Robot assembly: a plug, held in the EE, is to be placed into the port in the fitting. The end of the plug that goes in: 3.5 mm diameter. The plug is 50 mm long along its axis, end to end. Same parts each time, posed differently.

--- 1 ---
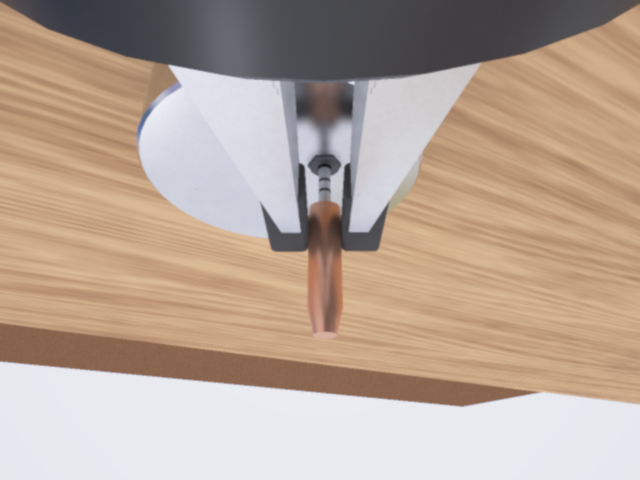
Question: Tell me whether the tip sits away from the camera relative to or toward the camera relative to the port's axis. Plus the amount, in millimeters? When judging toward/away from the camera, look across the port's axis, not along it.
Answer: 0.0 mm
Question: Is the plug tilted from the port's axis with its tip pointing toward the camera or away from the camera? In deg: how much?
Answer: 0°
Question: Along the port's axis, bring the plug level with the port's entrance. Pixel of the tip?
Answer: (324, 167)

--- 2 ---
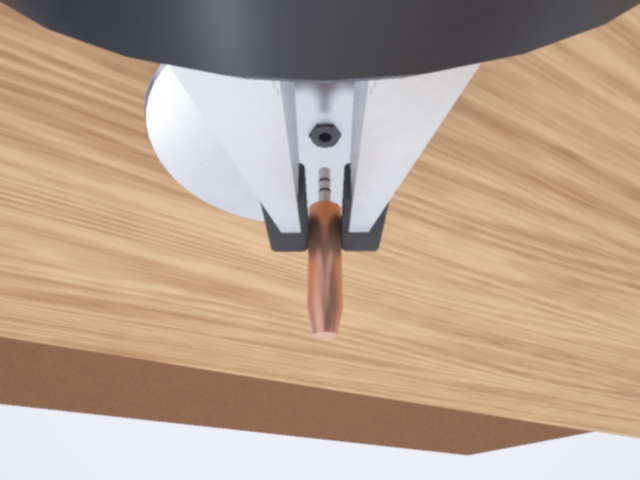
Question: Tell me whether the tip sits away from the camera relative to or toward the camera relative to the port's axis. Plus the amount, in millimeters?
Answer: away, 1.7 mm
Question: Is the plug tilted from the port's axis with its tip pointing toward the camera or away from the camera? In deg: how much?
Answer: toward, 5°
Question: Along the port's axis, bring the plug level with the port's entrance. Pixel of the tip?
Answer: (324, 141)

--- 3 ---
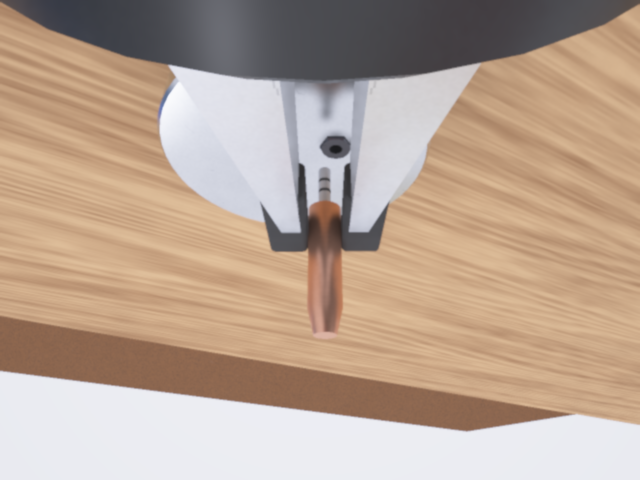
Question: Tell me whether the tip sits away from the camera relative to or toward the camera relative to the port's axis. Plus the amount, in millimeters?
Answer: toward, 1.7 mm
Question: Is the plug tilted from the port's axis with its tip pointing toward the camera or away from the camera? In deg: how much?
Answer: toward, 2°
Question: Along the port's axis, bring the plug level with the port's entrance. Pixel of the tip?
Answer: (325, 145)

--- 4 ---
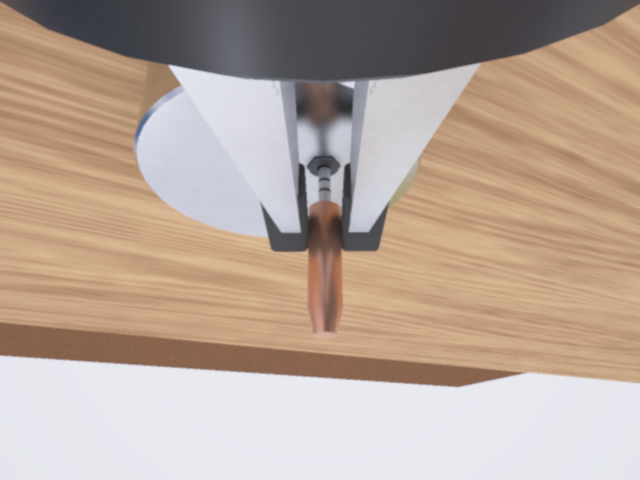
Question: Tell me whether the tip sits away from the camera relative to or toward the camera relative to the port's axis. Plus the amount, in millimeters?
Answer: 0.0 mm
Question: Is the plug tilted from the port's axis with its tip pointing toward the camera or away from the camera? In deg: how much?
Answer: away, 2°
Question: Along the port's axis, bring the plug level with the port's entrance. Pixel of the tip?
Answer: (324, 168)

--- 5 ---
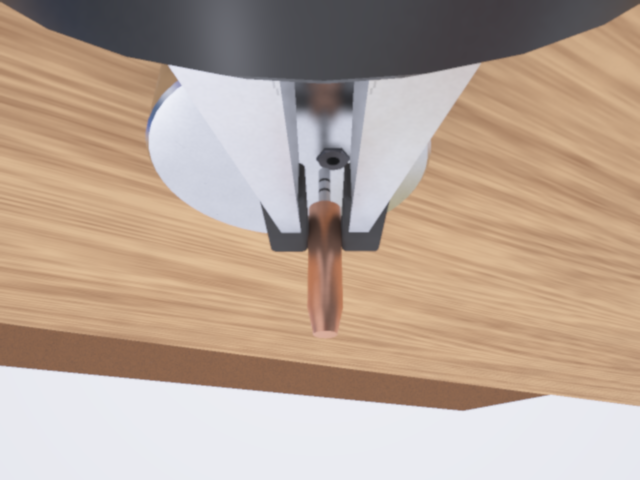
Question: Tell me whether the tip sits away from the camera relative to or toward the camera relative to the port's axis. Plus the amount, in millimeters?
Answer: away, 1.0 mm
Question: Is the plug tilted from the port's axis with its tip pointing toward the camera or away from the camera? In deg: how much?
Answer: away, 1°
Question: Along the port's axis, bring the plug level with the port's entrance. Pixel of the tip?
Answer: (324, 163)

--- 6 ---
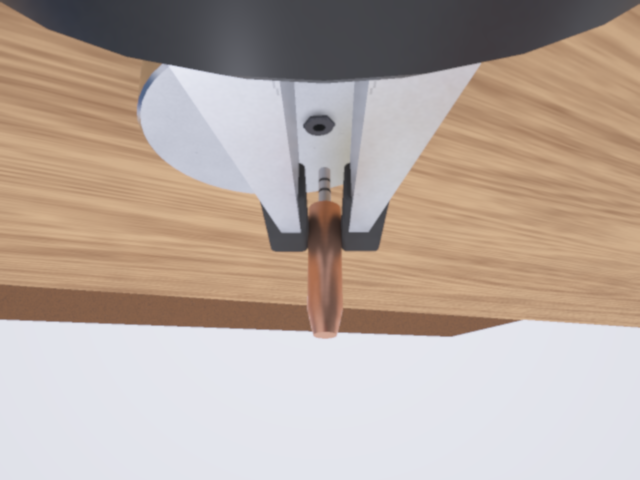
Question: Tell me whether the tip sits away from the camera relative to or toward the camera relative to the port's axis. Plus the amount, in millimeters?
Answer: toward, 1.5 mm
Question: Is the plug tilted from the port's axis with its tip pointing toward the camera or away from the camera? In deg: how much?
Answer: away, 7°
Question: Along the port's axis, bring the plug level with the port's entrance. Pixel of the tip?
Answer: (321, 124)

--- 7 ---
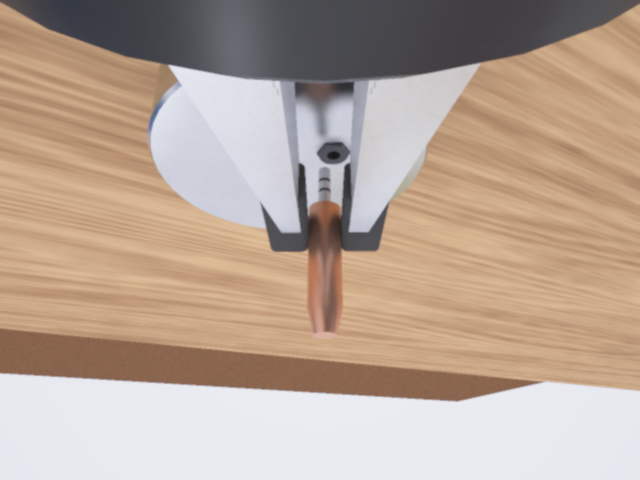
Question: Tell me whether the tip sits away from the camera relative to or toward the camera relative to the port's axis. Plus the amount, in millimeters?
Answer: toward, 0.3 mm
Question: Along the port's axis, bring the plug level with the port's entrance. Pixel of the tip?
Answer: (323, 155)

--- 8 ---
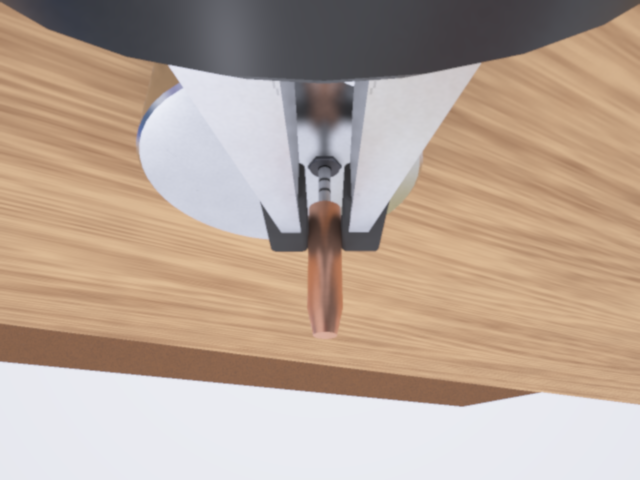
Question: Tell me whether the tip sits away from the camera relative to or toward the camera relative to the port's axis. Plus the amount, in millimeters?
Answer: toward, 0.1 mm
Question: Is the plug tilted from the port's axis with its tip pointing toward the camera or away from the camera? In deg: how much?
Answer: 0°
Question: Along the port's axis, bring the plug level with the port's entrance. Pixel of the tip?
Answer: (324, 168)
